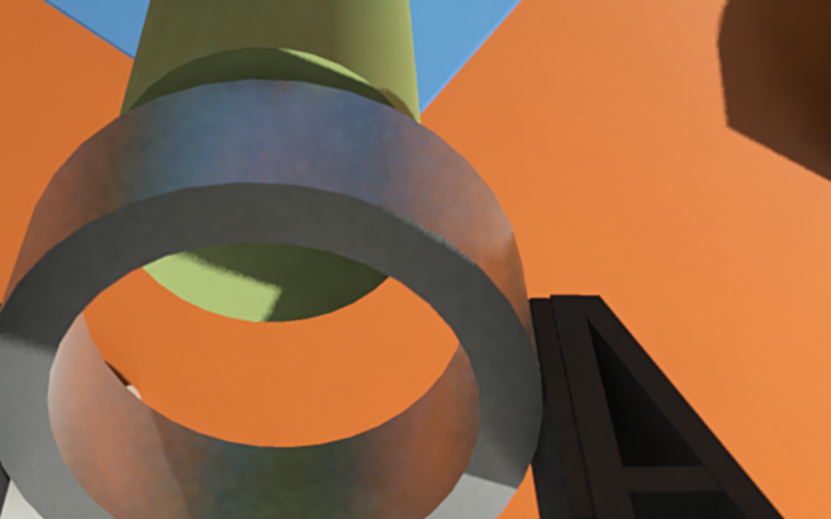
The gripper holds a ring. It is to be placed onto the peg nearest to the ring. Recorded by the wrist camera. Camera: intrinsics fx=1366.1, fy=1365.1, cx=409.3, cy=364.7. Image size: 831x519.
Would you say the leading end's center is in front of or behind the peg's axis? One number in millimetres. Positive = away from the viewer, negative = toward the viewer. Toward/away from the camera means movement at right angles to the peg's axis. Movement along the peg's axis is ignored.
9
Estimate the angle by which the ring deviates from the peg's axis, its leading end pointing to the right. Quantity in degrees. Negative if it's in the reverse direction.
0
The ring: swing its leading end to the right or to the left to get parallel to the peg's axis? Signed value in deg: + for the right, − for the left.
0
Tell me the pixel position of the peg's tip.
(267, 194)
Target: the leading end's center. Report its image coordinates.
(275, 304)
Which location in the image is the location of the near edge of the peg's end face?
(277, 48)
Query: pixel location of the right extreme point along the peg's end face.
(425, 207)
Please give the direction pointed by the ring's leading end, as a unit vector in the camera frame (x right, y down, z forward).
[-0.03, -0.63, 0.78]
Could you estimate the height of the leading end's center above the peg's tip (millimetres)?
2 mm
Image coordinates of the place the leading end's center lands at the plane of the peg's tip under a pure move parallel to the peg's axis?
(276, 291)
